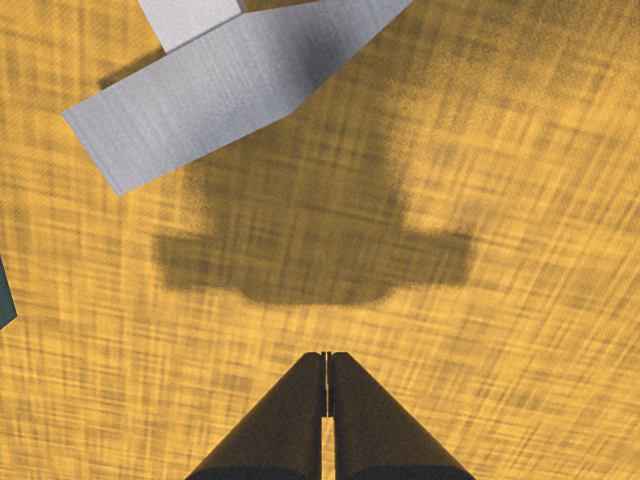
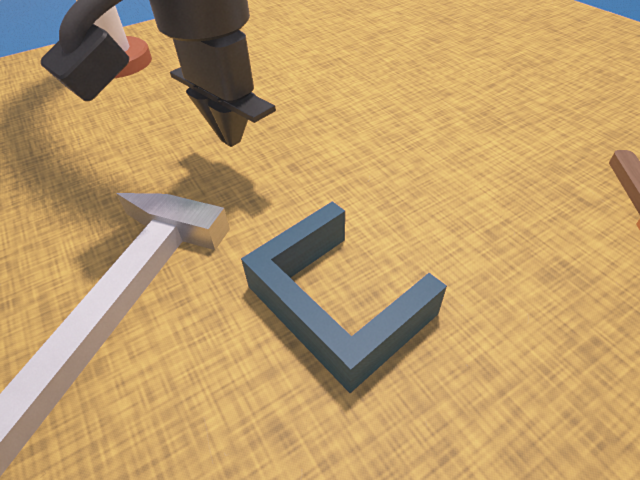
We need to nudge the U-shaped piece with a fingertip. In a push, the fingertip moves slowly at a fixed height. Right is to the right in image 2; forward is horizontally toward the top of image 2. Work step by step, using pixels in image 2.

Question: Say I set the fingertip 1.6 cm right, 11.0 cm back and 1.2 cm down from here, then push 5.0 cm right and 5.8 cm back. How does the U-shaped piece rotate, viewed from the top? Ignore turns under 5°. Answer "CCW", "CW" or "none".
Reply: Center of mass: (328, 295)
Path: (234, 234) to (294, 292)
Looking along the push, its line passes 1.7 cm right of the center of mass.
Pushing on the right turns it counterclockwise.
Answer: CCW
